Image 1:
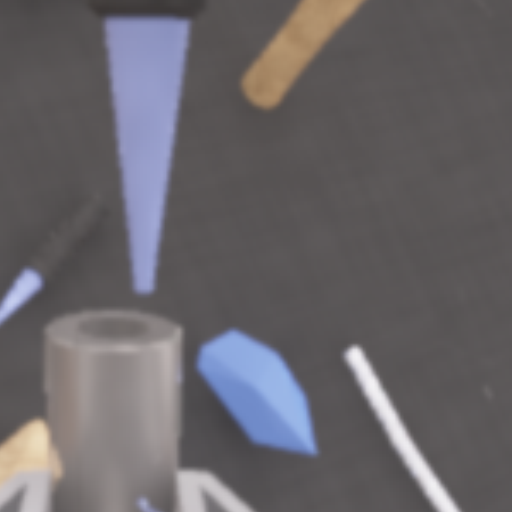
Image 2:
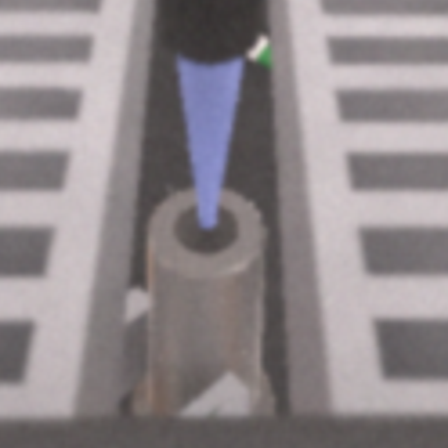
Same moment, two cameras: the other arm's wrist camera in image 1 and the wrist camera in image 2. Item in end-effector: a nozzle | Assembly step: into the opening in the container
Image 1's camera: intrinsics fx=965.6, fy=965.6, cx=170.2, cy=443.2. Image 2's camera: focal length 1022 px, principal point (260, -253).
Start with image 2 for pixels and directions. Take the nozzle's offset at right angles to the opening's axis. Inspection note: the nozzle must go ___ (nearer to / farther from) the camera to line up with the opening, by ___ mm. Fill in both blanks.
Farther from, 4.1 mm
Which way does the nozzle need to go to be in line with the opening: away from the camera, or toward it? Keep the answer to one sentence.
It needs to go away from the camera.
